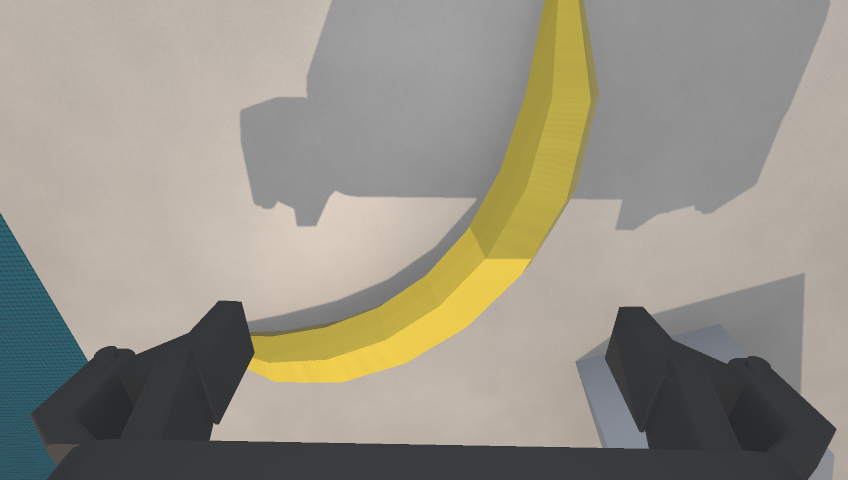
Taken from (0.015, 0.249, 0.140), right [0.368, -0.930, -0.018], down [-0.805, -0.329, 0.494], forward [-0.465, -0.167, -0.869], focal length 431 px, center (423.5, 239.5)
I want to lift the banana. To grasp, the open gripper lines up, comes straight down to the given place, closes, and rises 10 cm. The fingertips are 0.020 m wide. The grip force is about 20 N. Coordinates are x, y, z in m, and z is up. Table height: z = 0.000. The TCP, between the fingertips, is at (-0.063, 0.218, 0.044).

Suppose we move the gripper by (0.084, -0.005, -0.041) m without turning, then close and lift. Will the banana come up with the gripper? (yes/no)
yes

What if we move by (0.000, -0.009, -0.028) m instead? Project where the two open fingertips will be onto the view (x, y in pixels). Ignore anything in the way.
(304, 282) and (604, 286)

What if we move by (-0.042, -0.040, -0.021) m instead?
(350, 396) and (618, 400)

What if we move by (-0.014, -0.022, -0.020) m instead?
(324, 336) and (622, 341)
